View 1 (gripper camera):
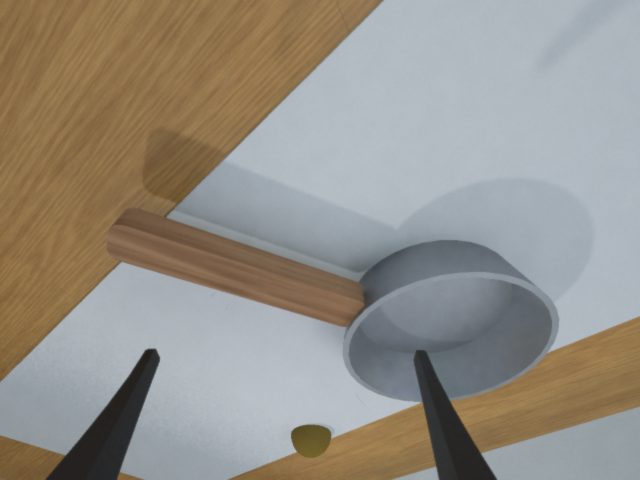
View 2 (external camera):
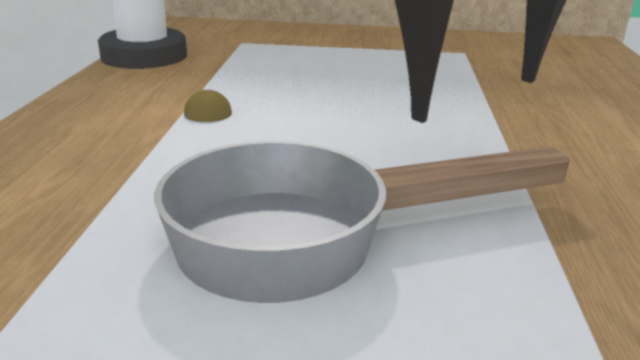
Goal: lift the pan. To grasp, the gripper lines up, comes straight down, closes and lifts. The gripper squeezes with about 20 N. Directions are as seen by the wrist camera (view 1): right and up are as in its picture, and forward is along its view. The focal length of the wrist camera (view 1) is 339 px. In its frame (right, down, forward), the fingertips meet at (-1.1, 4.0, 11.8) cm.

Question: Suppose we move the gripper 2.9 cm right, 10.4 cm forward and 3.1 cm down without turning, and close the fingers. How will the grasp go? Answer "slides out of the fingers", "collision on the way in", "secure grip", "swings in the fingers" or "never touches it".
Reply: swings in the fingers

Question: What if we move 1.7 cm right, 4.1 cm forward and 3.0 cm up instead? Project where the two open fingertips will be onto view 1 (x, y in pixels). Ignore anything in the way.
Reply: (236, 258) and (426, 260)

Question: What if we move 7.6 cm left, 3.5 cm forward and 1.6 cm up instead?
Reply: (26, 290) and (225, 292)

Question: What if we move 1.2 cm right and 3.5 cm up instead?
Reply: (192, 251) and (448, 253)

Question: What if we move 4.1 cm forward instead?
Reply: (200, 323) and (390, 325)

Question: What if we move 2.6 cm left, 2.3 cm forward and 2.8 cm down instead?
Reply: (122, 402) and (337, 403)

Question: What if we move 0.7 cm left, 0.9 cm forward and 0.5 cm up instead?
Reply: (150, 331) and (388, 332)

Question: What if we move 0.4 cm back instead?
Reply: (152, 357) and (418, 358)

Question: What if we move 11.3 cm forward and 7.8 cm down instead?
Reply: (237, 412) and (368, 413)
